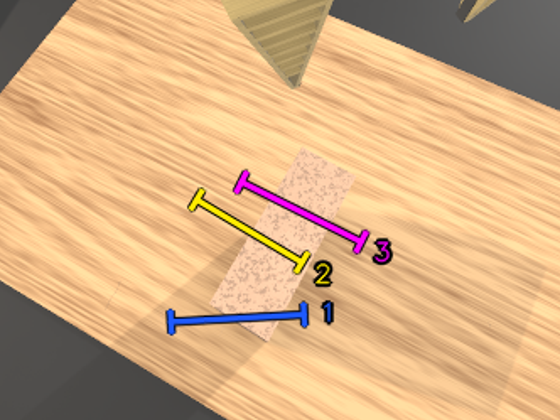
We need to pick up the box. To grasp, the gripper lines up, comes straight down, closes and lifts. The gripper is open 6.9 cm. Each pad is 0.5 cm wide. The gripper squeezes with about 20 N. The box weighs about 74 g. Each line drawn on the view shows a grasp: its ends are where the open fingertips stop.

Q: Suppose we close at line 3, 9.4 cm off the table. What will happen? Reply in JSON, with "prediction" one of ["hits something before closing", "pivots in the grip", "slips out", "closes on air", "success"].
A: {"prediction": "success"}
